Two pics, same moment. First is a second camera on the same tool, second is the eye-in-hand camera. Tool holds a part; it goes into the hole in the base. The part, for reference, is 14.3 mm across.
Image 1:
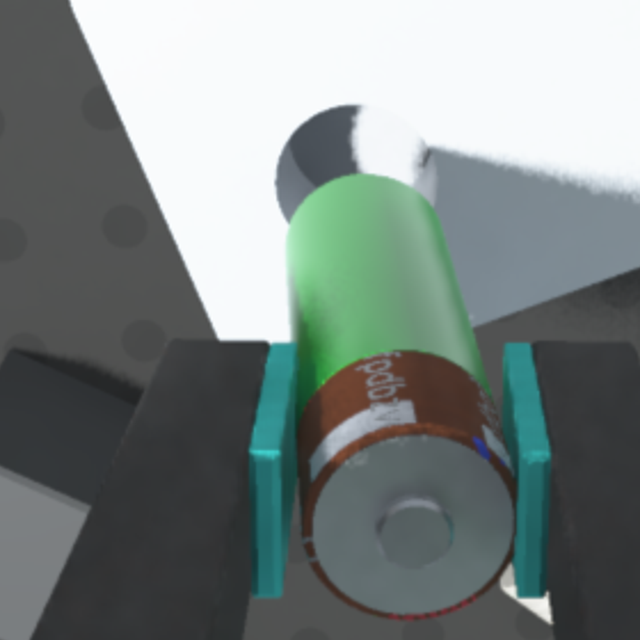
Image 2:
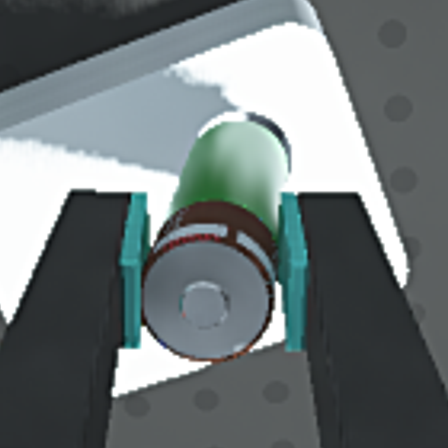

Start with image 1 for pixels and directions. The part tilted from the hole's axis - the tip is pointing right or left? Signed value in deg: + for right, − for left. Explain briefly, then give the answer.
Tip at [364, 248]
50 mm back along its center line: [413, 526]
If it were straight, that would be at [348, 486]
The difference has a component of 69.0 px right
At about 15.79 px/mm, that's 69.0 / 15.79 = 4.4 mm
Its rear end leans asin(4.4 / 50) = 5° that way, so its tip points left
Answer: -5
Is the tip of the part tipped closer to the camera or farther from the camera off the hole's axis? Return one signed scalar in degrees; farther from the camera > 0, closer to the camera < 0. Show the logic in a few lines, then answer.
Tip at [364, 248]
50 mm back along its center line: [413, 526]
If it were straight, that would be at [348, 486]
The difference has a component of 37.1 px farther from the camera
At about 14.44 px/mm, that's 37.1 / 14.44 = 2.6 mm
Its rear end leans asin(2.6 / 50) = 3° that way, so its tip points closer to the camera
Answer: -3
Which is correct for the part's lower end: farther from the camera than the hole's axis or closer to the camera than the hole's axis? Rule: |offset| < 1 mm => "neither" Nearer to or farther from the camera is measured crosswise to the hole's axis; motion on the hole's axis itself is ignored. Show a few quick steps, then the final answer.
Image 1: tip at [364, 248], hole at [356, 183]
Image 2: tip at [237, 167], hole at [242, 159]
Let g be the gap along the axis, d the offset away from image 1's camera, and s the offset to the right in image 1
s ≈ 1.3 mm
In image 1 it looks 5.7 mm out along the axis: 0.27 g + 0.96 d - 0.01 s = 5.7
In image 2 it looks 1.1 mm out along the axis: 0.32 g - 0.94 d - 0.15 s = 1.1
Solving: g = 11.8 mm, d = 2.6 mm
Answer: Farther
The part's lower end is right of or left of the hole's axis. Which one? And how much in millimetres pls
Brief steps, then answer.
Tip at [364, 248], hole at [356, 183]
Gap along the axis ≈ 11.8 mm
Pushed straight in, it lands at [367, 211]
Its miss has a component of 13.4 px right
Scale that way ≈ 10.54 px/mm
Offset = 13.4 / 10.54 = 1.3 mm
Answer: 1.3 mm right
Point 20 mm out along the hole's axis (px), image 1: [350, 246]
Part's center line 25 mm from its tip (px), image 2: [223, 223]
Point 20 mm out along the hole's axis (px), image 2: [246, 206]
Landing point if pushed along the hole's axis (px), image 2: [236, 142]
